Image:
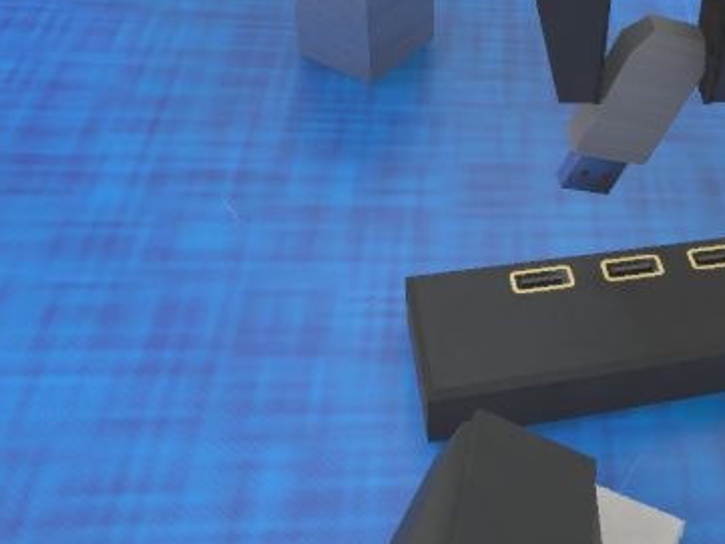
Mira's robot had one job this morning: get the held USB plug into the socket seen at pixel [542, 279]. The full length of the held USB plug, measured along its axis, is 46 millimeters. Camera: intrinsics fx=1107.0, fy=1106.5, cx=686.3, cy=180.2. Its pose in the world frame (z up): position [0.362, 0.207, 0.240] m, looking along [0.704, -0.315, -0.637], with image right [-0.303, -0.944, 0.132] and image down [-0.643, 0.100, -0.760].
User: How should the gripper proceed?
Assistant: Swing the held USB plug's back end 20° left, pivoting on its bottom. Move the held USB plug 7 mm left and 3 mm towards the camera. Then slide it straight in.
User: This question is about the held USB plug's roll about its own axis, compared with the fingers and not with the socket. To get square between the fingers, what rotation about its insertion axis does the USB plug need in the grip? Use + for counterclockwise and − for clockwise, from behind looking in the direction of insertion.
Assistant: -8°
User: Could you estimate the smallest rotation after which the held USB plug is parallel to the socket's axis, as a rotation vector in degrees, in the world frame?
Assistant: [-19, 6, 0]
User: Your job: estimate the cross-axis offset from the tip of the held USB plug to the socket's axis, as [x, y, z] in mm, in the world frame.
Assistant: [-1.3, 7.9, 0.0]
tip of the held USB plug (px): (582, 184)
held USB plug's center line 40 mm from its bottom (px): (664, 50)
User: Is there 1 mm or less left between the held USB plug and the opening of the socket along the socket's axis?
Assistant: no
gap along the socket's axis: 27 mm
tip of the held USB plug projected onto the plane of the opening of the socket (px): (574, 271)
